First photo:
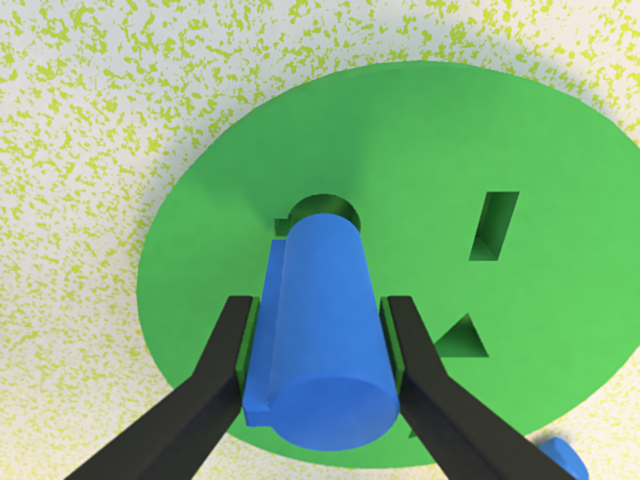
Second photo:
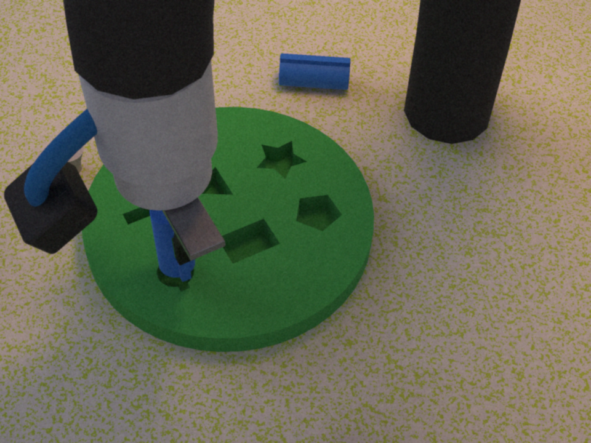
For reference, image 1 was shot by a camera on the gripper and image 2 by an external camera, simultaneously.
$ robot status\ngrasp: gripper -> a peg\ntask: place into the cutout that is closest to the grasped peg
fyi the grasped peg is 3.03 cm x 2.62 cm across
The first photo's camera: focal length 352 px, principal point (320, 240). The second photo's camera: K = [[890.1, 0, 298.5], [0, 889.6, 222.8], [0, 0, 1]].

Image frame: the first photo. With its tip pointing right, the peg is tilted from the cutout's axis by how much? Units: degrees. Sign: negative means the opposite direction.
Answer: -1
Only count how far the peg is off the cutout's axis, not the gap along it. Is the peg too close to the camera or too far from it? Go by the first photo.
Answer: Too far
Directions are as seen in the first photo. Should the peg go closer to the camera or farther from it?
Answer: Closer
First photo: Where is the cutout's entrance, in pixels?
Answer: (323, 228)
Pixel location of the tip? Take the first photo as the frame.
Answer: (323, 246)
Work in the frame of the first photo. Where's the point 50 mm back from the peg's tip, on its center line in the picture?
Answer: (330, 368)
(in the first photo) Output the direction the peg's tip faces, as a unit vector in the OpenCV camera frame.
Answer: [-0.02, -0.53, 0.85]
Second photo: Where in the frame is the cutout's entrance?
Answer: (175, 271)
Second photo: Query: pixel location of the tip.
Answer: (177, 263)
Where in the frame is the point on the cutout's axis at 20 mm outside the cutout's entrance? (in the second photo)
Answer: (173, 255)
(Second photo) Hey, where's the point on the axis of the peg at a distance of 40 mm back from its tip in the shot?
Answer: (172, 229)
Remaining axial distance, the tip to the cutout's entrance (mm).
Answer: 8.9 mm
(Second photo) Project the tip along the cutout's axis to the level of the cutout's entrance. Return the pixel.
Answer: (178, 270)
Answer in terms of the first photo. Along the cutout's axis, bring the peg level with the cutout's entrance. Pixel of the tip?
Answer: (323, 233)
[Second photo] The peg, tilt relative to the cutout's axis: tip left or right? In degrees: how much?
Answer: 0 degrees
